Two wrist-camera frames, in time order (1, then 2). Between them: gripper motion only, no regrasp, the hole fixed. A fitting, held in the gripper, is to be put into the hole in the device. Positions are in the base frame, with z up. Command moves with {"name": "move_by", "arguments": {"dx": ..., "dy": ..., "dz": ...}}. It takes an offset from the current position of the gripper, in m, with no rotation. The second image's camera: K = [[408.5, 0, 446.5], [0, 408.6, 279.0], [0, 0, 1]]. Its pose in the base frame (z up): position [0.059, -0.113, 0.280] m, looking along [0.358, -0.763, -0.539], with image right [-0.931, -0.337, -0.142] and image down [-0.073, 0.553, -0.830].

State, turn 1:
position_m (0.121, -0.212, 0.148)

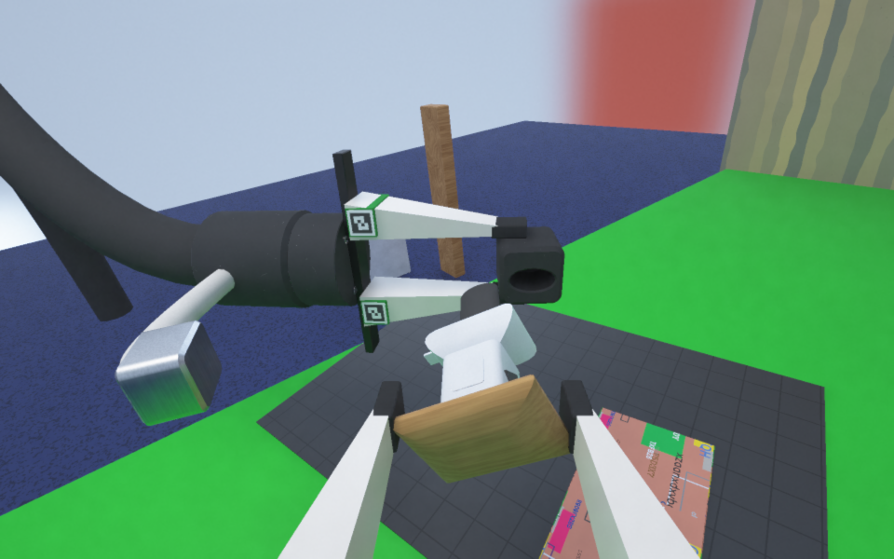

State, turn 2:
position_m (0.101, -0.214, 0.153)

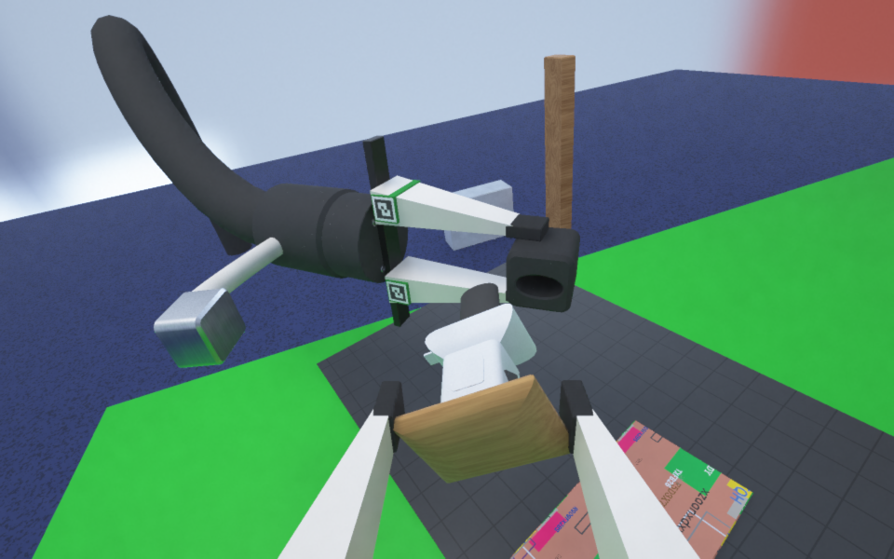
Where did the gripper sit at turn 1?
(0.121, -0.212, 0.148)
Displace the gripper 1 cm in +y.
{"name": "move_by", "arguments": {"dx": 0.000, "dy": 0.010, "dz": 0.000}}
